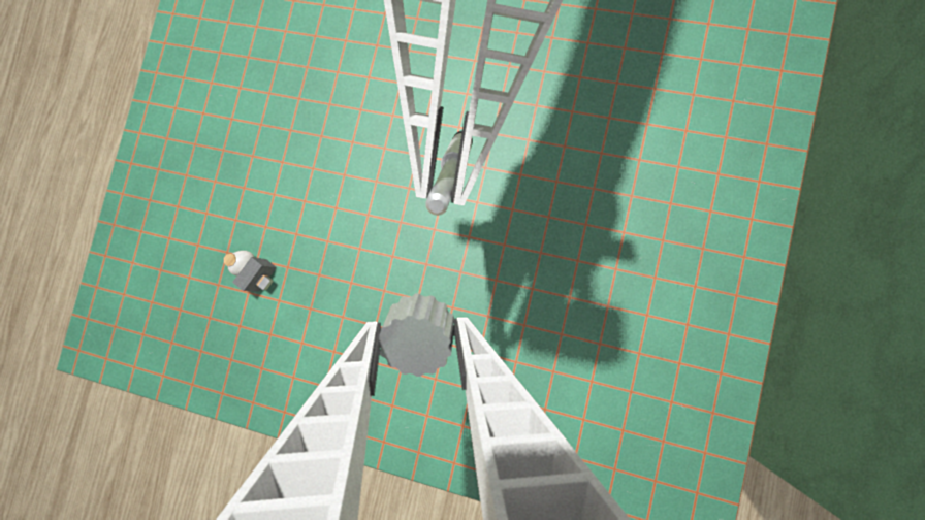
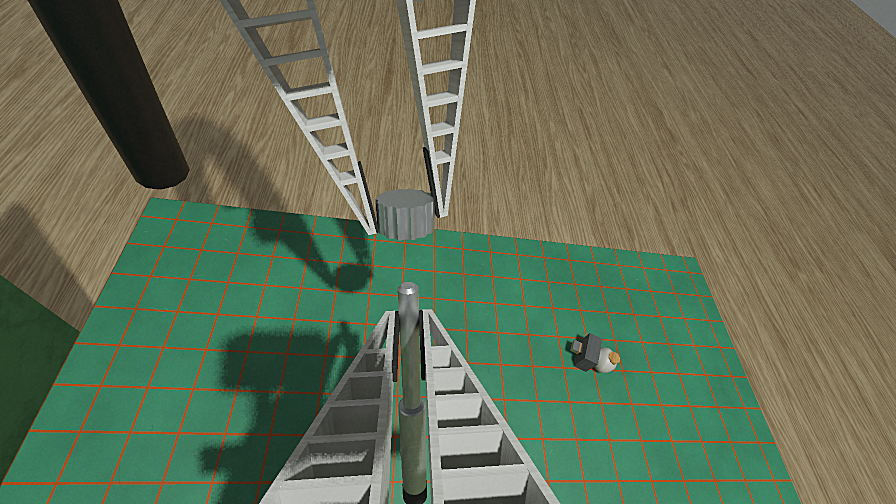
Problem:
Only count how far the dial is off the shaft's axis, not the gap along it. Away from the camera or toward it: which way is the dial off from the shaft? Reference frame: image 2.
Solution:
away
